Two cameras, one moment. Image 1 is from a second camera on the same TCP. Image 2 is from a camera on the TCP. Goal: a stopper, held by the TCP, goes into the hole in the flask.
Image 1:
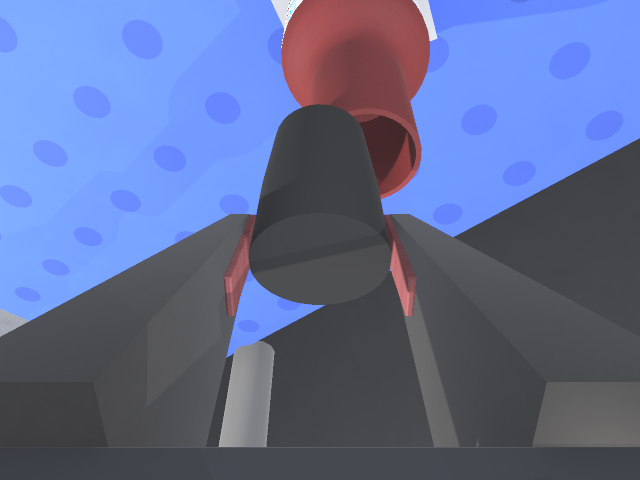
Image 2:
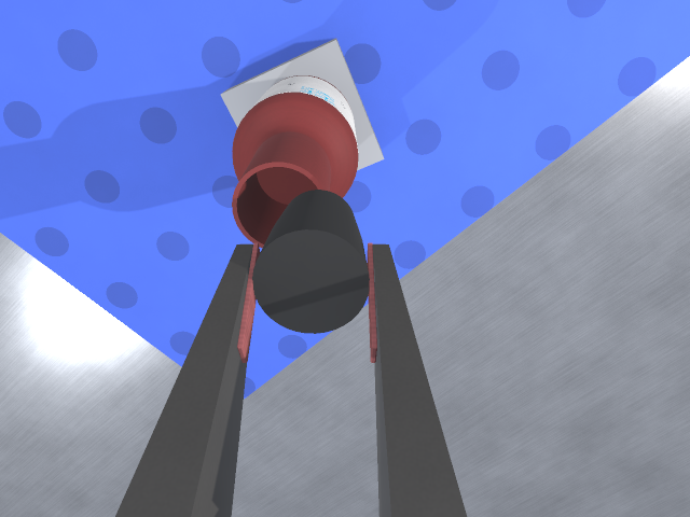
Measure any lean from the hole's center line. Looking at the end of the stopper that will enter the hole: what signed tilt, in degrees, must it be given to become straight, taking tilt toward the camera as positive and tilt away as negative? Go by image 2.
2°
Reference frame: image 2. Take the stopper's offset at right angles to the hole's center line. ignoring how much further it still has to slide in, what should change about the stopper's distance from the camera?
make it closer
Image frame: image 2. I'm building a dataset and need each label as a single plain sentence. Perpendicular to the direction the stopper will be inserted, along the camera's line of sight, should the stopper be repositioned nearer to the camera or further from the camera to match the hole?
It should be repositioned nearer to the camera.
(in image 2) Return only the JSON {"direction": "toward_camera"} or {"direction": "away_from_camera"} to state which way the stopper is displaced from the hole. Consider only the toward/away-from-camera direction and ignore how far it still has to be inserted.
{"direction": "away_from_camera"}
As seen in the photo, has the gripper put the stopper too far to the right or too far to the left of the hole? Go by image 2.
It has put it too far to the right.
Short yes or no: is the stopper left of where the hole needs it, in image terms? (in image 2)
No
